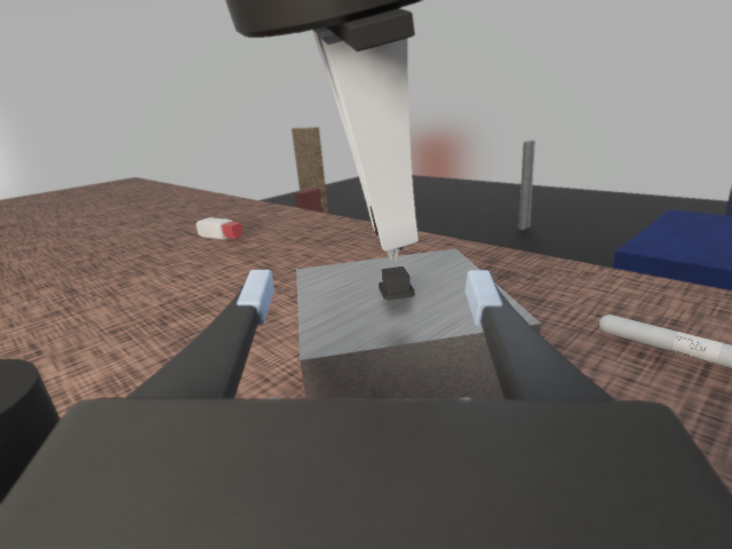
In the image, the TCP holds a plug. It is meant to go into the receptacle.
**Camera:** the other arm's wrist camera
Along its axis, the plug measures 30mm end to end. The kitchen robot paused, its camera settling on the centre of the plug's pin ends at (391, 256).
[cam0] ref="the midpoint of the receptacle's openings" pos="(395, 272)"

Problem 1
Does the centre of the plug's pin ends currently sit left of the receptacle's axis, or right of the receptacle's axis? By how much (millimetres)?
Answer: left, 1.3 mm

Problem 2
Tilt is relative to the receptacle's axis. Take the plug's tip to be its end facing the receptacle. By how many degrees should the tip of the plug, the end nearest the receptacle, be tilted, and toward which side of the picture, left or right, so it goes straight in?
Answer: 13° to the right

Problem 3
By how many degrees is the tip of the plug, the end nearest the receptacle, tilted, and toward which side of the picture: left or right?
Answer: 13° to the left

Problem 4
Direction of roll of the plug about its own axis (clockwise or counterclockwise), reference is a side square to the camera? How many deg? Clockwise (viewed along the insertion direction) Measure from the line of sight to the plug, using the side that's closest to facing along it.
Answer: Unclear from this view: probably between 14 degrees counterclockwise and 58 degrees counterclockwise. I'd look again from closer, or from another side.

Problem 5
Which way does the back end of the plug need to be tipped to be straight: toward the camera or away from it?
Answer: The back end needs to be tipped away from the camera.

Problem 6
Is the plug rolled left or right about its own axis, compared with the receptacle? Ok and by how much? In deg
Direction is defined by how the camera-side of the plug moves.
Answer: Can't tell exactly from this view: somewhere between 18 degrees left and 26 degrees right. I'd look again from closer, or from another side.

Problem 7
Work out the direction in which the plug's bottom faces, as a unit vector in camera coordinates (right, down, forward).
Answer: [-0.15, 0.83, 0.53]

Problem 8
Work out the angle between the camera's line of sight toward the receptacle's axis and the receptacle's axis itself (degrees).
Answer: 68 degrees

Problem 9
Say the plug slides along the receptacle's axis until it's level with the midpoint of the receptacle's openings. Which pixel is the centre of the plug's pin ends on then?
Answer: (392, 272)
